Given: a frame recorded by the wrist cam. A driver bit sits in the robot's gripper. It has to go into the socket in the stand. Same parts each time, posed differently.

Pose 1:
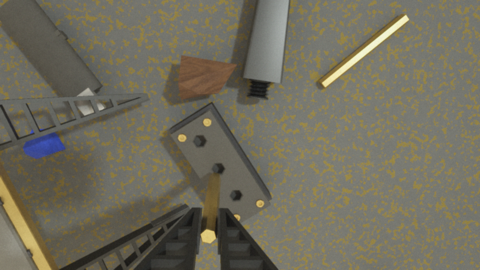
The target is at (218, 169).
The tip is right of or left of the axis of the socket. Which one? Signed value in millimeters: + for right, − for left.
-2

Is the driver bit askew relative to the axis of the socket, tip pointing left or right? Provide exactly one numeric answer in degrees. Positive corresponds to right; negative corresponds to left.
1

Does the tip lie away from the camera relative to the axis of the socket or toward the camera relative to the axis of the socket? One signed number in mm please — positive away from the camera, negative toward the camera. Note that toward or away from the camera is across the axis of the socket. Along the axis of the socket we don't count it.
3

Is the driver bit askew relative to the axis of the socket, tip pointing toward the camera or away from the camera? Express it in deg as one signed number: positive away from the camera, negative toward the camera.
-1

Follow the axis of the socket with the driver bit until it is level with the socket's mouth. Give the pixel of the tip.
(215, 174)

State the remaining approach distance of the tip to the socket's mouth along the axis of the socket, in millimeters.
7 mm

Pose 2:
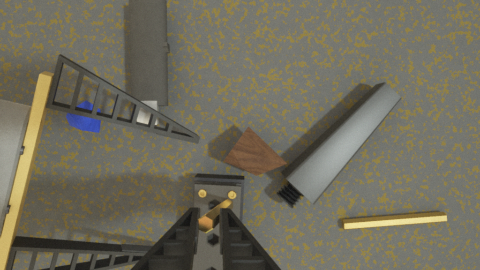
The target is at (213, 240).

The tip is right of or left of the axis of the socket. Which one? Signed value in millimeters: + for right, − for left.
5

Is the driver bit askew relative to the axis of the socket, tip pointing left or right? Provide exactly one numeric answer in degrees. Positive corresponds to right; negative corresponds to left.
7

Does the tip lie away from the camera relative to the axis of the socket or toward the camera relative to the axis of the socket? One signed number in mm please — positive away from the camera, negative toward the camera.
-25

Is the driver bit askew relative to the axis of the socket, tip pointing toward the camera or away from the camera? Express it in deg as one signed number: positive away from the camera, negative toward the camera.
8

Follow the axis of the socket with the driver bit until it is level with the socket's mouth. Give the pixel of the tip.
(228, 204)

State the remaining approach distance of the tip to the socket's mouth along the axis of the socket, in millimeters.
1 mm

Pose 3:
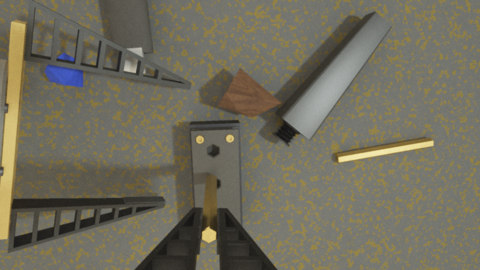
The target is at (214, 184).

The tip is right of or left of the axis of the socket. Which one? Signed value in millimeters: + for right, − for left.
-2

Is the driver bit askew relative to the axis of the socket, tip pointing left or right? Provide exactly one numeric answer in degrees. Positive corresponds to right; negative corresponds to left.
0

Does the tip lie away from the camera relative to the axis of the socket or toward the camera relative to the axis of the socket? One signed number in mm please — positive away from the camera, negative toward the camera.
-5

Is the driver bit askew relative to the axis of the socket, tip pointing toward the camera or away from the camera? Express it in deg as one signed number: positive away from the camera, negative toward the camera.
0

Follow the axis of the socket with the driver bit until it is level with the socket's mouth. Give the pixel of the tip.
(211, 177)

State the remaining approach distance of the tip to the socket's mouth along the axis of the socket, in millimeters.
4 mm

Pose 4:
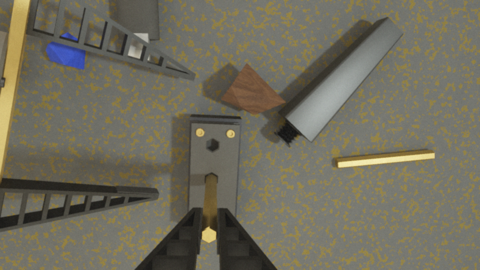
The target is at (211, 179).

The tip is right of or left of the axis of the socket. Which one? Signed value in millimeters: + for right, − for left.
0

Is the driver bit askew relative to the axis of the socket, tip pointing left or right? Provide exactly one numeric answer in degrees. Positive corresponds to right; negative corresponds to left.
0

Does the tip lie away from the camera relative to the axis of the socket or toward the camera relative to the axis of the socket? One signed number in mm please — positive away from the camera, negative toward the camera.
0

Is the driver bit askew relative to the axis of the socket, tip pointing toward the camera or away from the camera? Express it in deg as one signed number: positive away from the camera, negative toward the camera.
0

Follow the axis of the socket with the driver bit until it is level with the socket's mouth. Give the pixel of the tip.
(211, 179)

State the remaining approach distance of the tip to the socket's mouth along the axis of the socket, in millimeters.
0 mm

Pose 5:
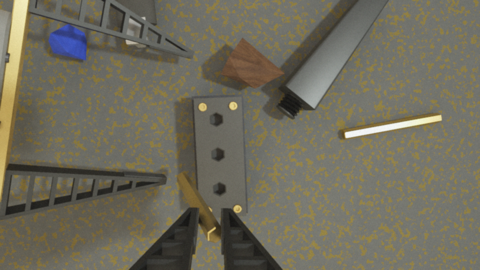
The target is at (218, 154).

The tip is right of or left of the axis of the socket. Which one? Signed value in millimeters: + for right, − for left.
-23

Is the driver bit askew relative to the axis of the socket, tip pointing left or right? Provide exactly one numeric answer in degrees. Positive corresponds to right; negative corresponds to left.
-17

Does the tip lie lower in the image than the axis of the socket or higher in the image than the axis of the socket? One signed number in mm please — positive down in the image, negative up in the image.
14

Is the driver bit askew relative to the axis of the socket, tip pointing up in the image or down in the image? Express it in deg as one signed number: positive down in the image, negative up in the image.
-9

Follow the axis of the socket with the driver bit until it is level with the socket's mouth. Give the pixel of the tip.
(182, 177)

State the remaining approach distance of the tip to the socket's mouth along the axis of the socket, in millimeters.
Hard to tell from nearly end-on: roughly 0 to 9 mm. A look from the side would help.

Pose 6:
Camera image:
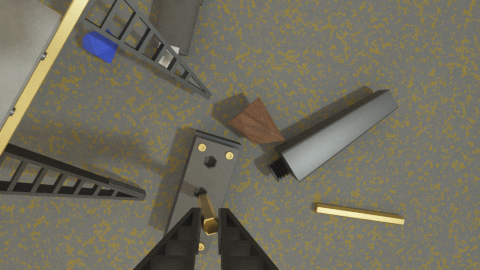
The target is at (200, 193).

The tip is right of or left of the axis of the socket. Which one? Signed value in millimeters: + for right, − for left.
2

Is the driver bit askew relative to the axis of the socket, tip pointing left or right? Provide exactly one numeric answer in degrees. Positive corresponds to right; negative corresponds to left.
-3

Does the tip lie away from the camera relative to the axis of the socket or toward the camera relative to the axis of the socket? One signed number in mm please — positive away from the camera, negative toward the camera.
1

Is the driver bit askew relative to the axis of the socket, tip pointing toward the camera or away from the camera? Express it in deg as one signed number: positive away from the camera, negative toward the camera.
8

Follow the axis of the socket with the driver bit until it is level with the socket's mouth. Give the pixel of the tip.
(203, 194)

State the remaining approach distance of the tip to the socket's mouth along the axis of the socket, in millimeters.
11 mm

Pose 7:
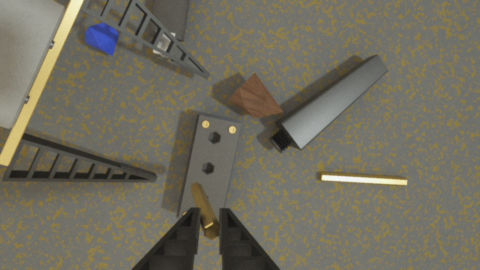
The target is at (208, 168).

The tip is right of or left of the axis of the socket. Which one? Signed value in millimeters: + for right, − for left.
-8

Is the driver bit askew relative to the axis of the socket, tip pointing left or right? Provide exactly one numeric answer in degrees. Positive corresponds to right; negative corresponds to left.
-7

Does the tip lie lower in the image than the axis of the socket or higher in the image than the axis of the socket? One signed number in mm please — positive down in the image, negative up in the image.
8

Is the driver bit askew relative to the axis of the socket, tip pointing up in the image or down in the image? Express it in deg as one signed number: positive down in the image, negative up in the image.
-2

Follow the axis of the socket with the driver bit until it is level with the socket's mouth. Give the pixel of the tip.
(197, 180)

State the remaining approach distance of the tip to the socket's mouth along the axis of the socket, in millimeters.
Hard to tell from nearly end-on: roughly 7 to 31 mm. A look from the side would help.
